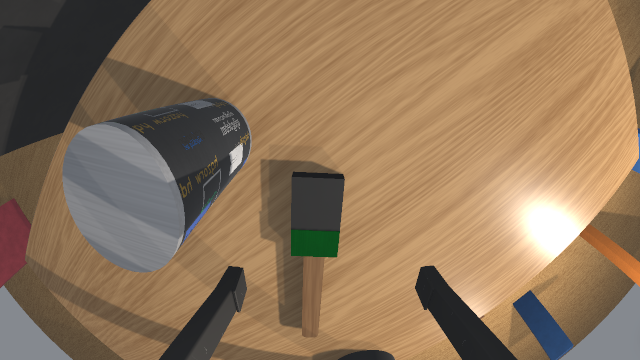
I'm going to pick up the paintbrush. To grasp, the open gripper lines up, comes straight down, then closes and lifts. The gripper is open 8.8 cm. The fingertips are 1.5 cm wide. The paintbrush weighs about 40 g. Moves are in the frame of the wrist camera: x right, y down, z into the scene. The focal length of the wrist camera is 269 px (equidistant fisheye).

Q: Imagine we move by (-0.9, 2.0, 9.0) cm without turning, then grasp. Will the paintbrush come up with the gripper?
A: No.

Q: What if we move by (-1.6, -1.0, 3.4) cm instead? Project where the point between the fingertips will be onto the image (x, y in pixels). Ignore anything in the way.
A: (304, 244)

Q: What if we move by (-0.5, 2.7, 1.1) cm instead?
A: (322, 317)
